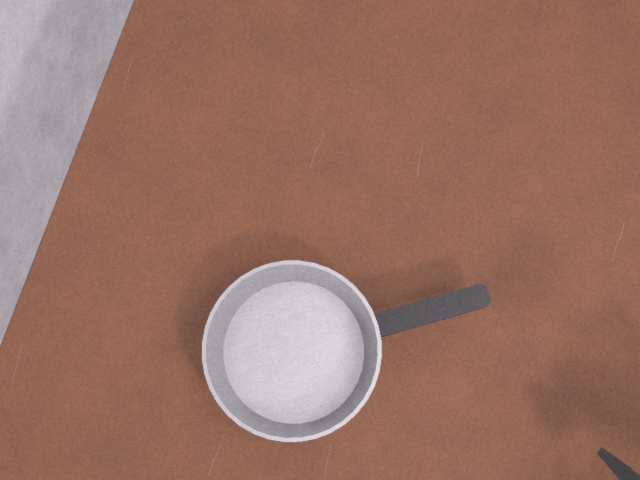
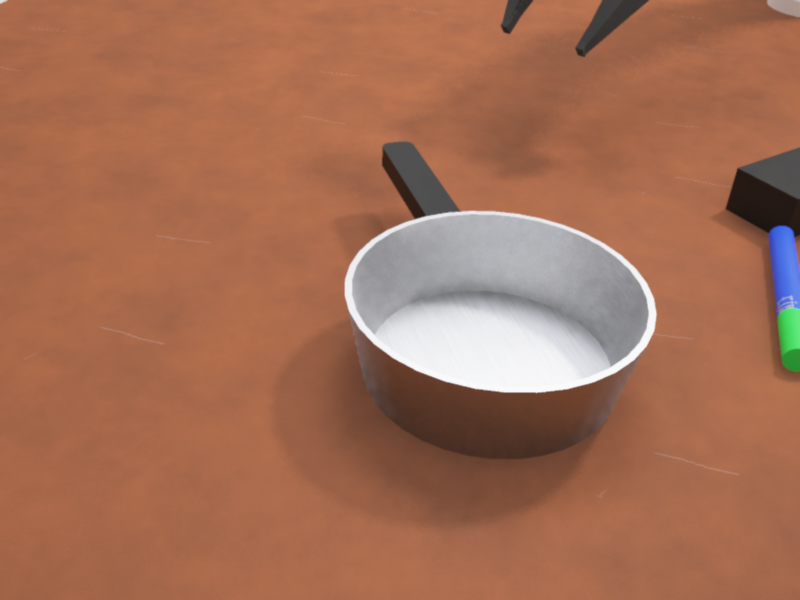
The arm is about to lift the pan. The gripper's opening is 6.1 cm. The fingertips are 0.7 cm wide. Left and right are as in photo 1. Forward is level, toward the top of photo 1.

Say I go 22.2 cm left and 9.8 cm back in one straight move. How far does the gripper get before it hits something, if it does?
All the way
